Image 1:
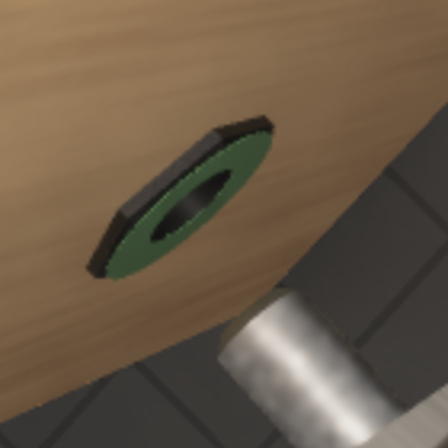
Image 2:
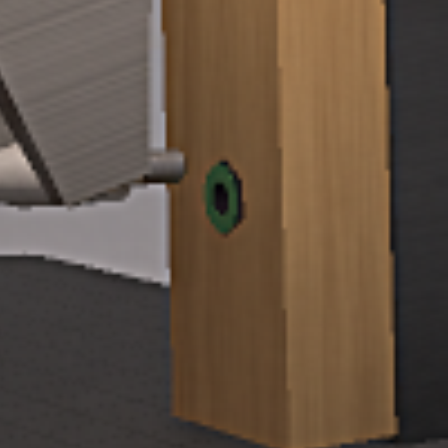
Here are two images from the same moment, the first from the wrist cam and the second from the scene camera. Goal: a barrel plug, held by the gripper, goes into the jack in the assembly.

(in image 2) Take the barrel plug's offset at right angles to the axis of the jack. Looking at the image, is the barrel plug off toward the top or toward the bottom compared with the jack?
It's off toward the top of the image.
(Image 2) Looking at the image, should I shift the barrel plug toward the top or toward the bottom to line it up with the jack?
Shift it toward the bottom of the image.
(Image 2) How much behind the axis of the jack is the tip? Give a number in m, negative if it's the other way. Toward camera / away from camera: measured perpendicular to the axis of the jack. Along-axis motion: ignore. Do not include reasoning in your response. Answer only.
-0.0021
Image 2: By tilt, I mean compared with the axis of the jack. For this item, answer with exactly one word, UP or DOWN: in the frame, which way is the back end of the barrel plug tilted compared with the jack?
UP
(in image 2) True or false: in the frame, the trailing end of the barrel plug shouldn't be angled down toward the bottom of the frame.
False
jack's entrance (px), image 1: x=191, y=205
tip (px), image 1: x=250, y=314
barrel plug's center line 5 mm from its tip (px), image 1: x=314, y=385
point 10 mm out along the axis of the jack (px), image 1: x=315, y=335
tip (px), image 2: x=181, y=165
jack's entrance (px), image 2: x=220, y=198
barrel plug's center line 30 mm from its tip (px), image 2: x=9, y=176
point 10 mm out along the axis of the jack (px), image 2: x=166, y=204
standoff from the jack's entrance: 0.0077 m
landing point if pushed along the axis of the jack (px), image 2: x=223, y=161
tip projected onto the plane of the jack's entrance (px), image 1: x=148, y=207
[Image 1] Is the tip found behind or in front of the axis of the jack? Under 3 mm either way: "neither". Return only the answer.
in front
